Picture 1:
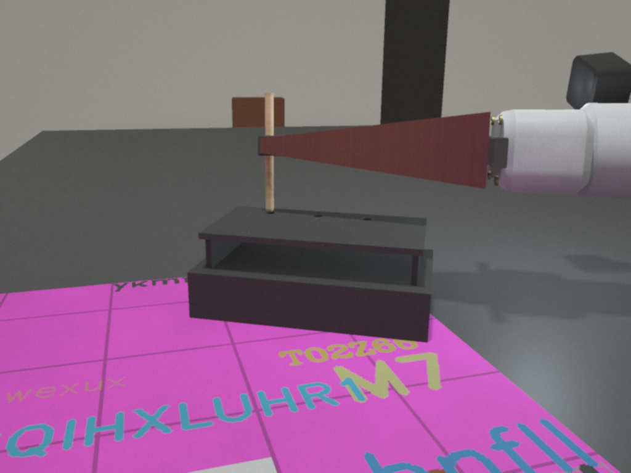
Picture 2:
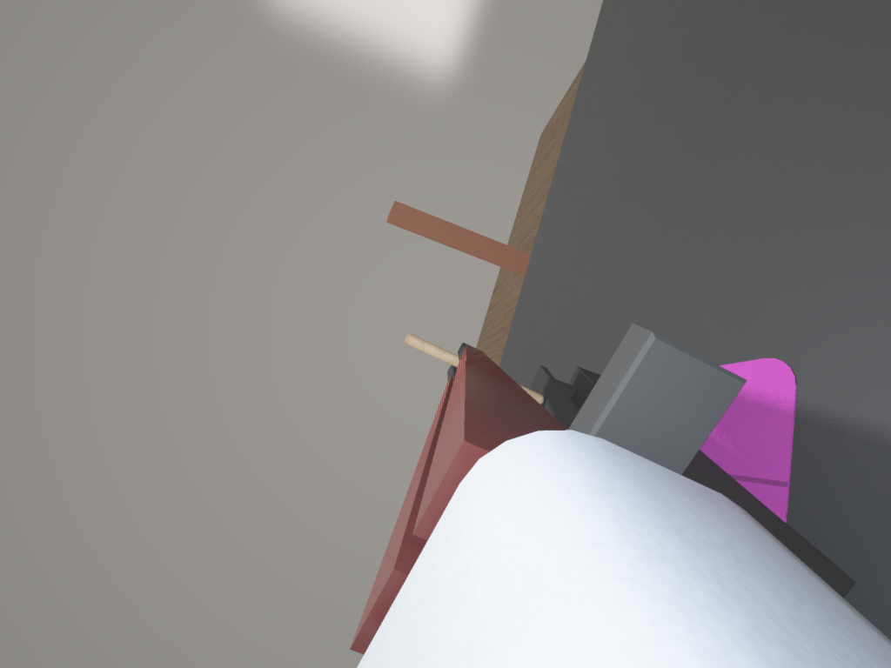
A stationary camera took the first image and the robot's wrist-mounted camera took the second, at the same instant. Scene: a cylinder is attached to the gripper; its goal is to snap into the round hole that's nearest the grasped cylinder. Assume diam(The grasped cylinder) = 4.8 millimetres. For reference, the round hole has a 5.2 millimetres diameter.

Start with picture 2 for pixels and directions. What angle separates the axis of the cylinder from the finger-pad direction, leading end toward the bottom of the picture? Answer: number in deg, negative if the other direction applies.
0

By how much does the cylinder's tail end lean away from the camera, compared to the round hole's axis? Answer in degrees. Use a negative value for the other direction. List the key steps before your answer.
If it were straight, the cylinder would be seen about 68° from end-on
It's seen about 68° from end-on
Its tail end leans 68 - 68 = 0°
Answer: 0

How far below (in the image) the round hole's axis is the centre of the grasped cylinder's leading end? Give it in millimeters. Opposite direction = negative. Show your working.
Leading end at [542, 401], round hole at [542, 404]
Gap along the axis ≈ 0.2 mm
Pushed straight in, it lands at [543, 401]
Its miss has a component of 2.9 px toward the top of the picture
Scale that way ≈ 2.26 px/mm
Offset = 2.9 / 2.26 = 1.3 mm
Answer: -1.3

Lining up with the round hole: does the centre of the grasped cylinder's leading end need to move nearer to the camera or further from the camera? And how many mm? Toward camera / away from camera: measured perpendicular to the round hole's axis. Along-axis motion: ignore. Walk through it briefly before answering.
Picture 2: leading end at [542, 401], round hole at [542, 404]
Picture 1: leading end at [269, 212], round hole at [270, 212]
Let g be the gap along the axis, d the offset away from picture 2's camera, and s the offset downward in picture 2
s ≈ -1.3 mm
In picture 2 it looks 0.3 mm out along the axis: 0.93 g + 0.38 d = 0.3
In picture 1 it looks -0.3 mm across the axis (right is positive): -1.0 d + 0.03 s = -0.3
Solving: g = 0.2 mm, d = 0.3 mm
Answer: nearer, 0.3 mm

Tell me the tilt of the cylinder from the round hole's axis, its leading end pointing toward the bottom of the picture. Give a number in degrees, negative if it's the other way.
5

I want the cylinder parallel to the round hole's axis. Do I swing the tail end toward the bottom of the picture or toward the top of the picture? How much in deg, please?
down, 5°
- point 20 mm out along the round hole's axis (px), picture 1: [269, 178]
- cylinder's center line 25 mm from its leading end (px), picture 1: [269, 168]
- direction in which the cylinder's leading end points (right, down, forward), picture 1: [-0.01, 0.98, 0.18]
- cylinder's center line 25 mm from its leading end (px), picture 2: [493, 378]
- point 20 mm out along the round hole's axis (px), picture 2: [501, 389]
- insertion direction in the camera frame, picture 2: [0.93, 0.34, 0.11]
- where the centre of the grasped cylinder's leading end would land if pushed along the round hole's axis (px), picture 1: [269, 212]

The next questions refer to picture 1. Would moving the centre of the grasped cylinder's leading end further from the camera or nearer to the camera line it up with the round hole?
nearer

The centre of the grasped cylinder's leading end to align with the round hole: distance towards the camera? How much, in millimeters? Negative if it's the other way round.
1.3

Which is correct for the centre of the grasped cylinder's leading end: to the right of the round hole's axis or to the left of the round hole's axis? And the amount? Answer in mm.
left, 0.3 mm
